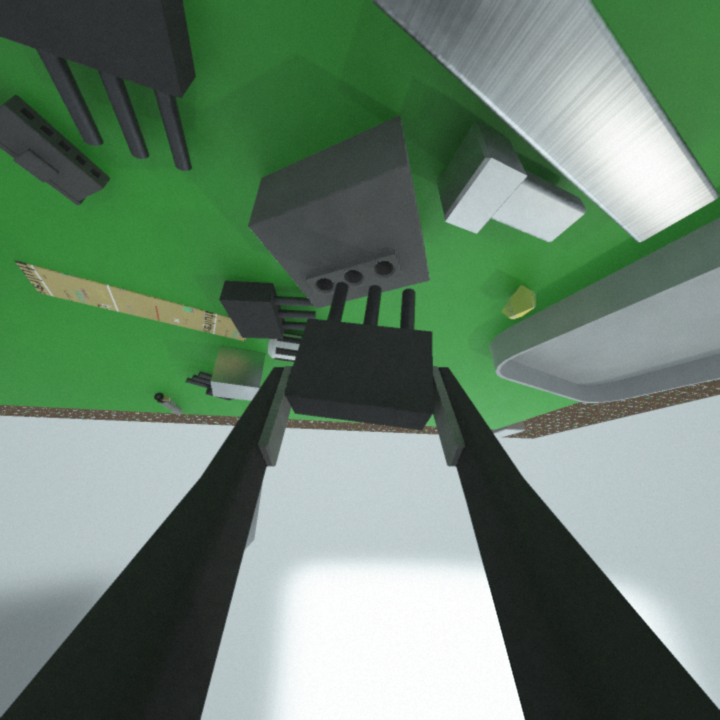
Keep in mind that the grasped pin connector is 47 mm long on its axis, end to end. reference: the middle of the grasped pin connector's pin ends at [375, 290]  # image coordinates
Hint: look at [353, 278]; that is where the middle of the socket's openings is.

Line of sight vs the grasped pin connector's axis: 43°
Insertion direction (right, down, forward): [0.00, -0.89, 0.45]
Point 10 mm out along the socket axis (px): [353, 299]
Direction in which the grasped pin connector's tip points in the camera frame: [0.13, -0.84, 0.53]
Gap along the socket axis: 7.6 mm
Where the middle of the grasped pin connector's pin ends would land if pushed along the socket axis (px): [374, 274]
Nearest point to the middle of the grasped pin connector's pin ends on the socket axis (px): [353, 293]
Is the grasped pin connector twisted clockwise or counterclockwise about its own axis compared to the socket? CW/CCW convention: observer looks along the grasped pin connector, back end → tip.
Clockwise
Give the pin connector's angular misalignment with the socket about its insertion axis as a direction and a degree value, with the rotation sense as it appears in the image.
clockwise 20 deg
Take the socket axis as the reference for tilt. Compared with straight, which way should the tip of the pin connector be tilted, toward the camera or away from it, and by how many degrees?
Toward the camera, 6°
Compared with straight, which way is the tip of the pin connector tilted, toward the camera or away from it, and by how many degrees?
Away from the camera, 6°
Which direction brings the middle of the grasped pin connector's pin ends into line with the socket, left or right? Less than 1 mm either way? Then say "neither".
Left
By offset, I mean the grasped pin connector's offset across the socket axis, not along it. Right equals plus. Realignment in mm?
-8.1 mm
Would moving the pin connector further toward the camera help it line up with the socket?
No
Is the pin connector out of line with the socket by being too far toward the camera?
Yes
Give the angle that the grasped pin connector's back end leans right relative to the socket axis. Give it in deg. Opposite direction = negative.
-8
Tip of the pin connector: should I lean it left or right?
Left.
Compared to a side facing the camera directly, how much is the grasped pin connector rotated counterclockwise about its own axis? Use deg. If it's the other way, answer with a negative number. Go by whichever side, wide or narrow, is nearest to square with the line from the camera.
3
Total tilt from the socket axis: 10°
